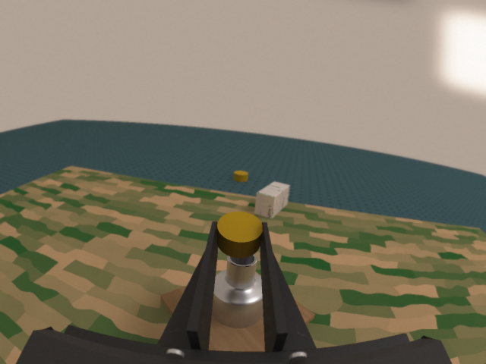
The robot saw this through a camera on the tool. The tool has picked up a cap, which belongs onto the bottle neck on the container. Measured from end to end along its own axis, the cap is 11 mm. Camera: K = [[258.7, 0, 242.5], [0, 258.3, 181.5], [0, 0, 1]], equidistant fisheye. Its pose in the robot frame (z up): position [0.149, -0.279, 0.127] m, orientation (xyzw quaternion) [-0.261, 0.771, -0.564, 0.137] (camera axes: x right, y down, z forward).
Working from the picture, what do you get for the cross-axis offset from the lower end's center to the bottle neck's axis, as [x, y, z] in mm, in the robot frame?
[-0.2, -4.7, 0.0]
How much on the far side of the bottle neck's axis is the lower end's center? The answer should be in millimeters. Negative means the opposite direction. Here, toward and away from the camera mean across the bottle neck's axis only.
-3.9
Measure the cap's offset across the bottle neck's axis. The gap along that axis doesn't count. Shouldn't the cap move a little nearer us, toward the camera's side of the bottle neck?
No
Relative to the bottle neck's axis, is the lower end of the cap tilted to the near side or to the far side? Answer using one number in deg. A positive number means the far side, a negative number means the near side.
13
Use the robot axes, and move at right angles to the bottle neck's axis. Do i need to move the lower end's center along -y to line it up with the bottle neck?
Yes
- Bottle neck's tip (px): (242, 257)
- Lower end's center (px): (238, 242)
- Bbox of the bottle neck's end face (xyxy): [227, 249, 257, 266]
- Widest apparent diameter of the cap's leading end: 43 px
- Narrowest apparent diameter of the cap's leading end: 31 px
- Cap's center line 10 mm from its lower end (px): (240, 227)
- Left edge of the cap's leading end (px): (217, 239)
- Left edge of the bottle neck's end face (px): (227, 256)
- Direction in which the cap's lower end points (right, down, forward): [-0.08, 0.84, 0.54]
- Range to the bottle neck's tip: 14.1 cm
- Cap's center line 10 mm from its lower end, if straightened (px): (240, 224)
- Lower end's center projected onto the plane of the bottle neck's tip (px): (236, 261)
